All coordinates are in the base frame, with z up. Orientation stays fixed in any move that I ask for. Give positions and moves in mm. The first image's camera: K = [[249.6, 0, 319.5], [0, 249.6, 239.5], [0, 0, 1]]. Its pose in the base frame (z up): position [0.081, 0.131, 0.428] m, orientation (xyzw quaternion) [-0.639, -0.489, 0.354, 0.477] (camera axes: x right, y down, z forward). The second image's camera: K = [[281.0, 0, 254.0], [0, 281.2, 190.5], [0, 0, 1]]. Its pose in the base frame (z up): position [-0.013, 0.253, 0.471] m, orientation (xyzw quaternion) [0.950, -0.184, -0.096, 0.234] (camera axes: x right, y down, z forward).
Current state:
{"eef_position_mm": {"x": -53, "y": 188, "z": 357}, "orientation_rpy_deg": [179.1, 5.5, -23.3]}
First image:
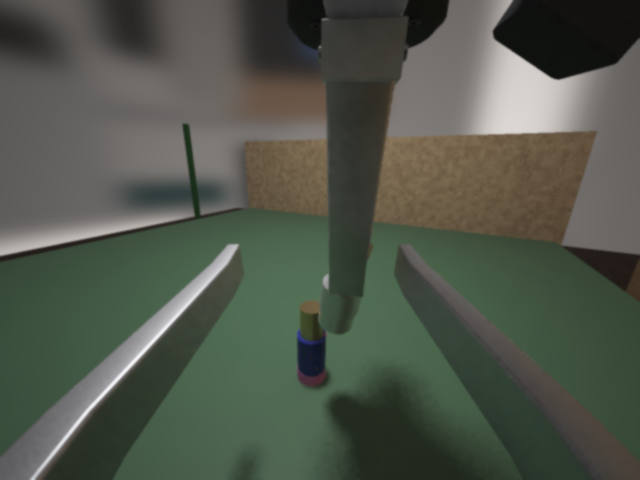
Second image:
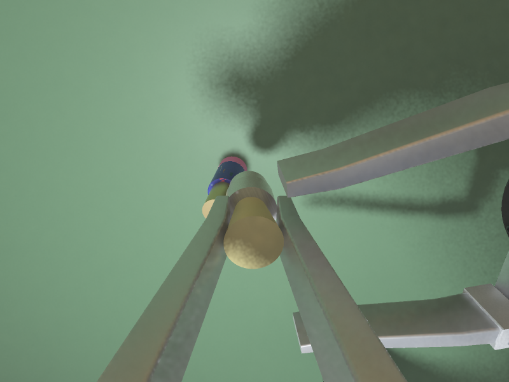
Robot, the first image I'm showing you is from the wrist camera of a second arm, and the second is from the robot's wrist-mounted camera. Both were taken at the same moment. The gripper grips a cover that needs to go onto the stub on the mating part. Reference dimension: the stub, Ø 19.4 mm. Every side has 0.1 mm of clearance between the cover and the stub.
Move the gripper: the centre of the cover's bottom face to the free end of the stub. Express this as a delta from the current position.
{"x": -29, "y": -10, "z": -4}
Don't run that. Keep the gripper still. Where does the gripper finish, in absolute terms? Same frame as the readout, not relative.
{"x": -53, "y": 188, "z": 357}
